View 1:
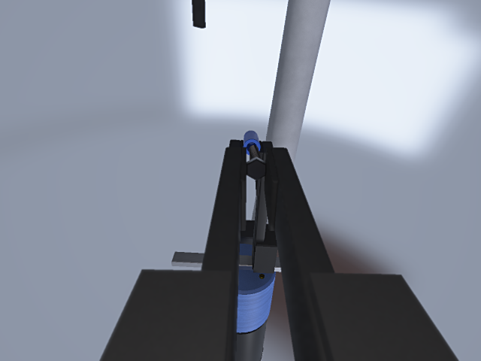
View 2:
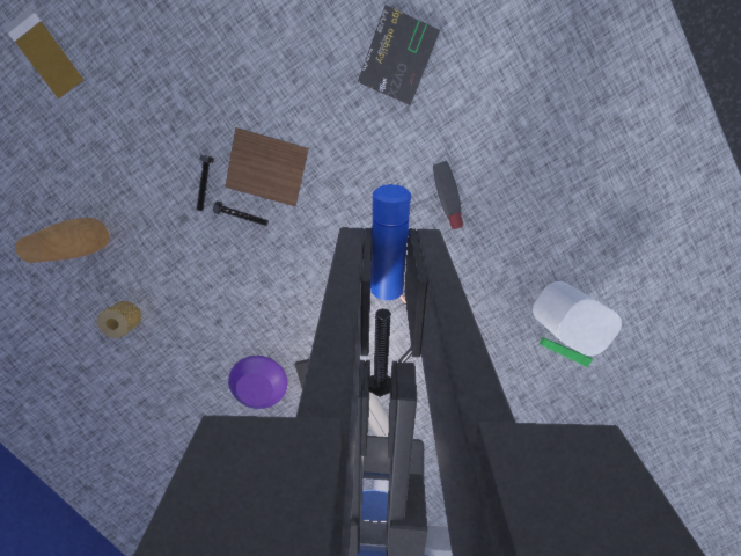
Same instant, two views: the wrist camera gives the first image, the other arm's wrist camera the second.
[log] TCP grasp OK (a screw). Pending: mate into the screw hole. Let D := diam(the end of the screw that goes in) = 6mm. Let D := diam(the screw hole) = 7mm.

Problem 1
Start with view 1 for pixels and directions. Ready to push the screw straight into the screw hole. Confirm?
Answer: No. Move the screw 1.0 mm to the left and 1.2 mm toward the bottom of the picture. Then guide it straight in.
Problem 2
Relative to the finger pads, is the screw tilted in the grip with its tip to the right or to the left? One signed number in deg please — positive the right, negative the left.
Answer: 0
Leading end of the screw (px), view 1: (253, 149)
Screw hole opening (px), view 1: (251, 147)
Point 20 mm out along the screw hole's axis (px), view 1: (252, 154)
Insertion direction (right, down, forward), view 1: [0.02, -0.34, 0.94]
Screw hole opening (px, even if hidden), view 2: (387, 290)
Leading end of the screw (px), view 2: (383, 313)
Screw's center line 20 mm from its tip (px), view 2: (381, 350)
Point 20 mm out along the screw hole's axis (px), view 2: (385, 332)
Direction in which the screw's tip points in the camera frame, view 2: [0.01, -0.80, -0.60]
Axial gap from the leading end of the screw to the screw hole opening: 11.5 mm
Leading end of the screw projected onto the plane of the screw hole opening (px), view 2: (384, 288)
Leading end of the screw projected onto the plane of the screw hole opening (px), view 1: (253, 145)
